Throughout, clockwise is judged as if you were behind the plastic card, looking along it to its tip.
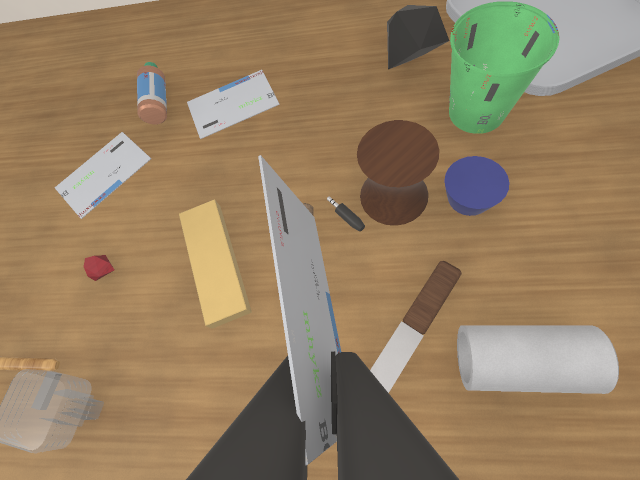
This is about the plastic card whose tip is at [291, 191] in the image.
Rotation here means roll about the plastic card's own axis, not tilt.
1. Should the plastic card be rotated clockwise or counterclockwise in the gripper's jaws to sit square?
clockwise

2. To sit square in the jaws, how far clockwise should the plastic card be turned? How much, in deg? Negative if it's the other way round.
17
